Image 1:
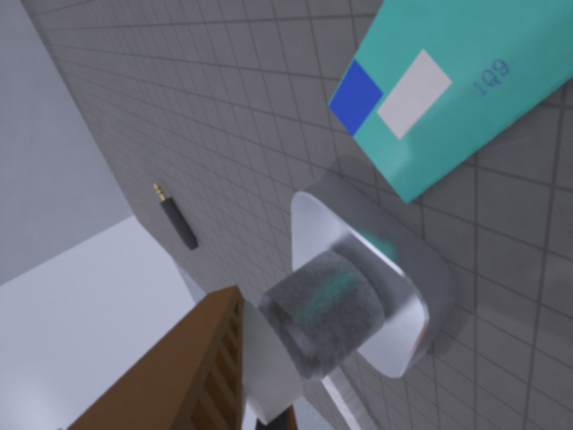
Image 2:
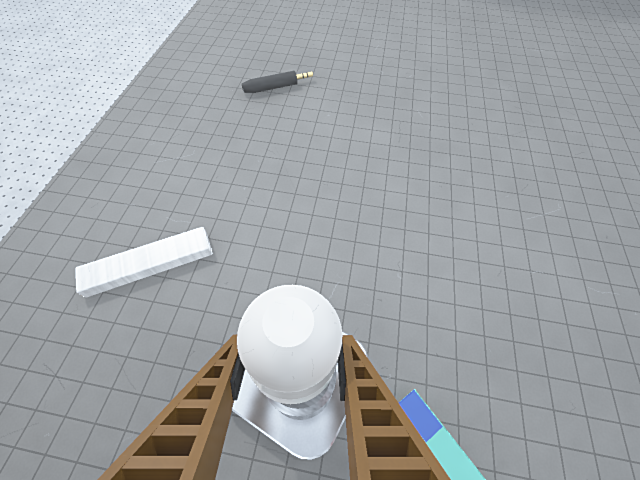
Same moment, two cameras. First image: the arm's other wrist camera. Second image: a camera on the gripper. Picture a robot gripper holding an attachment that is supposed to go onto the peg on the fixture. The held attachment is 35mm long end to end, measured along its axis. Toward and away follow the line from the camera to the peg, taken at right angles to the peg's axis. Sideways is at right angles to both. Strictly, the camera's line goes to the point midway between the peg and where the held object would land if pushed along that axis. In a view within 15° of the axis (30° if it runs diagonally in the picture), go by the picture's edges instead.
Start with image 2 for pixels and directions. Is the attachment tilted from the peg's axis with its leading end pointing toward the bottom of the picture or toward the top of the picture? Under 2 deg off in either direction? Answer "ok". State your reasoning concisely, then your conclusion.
Leading end at (292, 355)
30 mm back along its center line: (289, 327)
If it were straight, that would be at (286, 330)
The difference has a component of 2.8 px toward the top of the picture
At about 3.77 px/mm, that's 2.8 / 3.77 = 0.7 mm
Its back end leans asin(0.7 / 30) = 1° that way, so its leading end points toward the bottom of the picture
Answer: ok
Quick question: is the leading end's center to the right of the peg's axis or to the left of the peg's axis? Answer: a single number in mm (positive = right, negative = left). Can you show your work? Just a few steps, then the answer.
Leading end at (292, 355), peg at (298, 373)
Gap along the axis ≈ 2.1 mm
Pushed straight on, it lands at (293, 357)
Its miss has a component of 6.2 px left
Scale that way ≈ 2.92 px/mm
Offset = 6.2 / 2.92 = 2.1 mm
Answer: -2.1
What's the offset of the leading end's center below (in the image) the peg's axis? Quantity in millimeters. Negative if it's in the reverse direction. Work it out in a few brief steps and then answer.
Leading end at (292, 355), peg at (298, 373)
Gap along the axis ≈ 2.1 mm
Pushed straight on, it lands at (293, 357)
Its miss has a component of 15.7 px toward the top of the picture
Scale that way ≈ 3.07 px/mm
Offset = 15.7 / 3.07 = 5.1 mm
Answer: -5.1
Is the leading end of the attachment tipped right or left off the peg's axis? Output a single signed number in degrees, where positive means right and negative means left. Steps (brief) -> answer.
Leading end at (292, 355)
30 mm back along its center line: (289, 327)
If it were straight, that would be at (286, 330)
The difference has a component of 2.6 px right
At about 3.79 px/mm, that's 2.6 / 3.79 = 0.7 mm
Its back end leans asin(0.7 / 30) = 1° that way, so its leading end points left
Answer: -1
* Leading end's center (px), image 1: (269, 344)
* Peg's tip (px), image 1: (282, 342)
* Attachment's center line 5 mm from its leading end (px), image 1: (253, 356)
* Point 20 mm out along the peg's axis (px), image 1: (215, 394)
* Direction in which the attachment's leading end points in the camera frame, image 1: [0.80, -0.47, 0.38]
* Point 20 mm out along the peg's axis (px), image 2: (296, 360)
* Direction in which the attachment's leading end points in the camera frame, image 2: [-0.04, 0.54, 0.84]
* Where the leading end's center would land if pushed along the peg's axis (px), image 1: (275, 339)
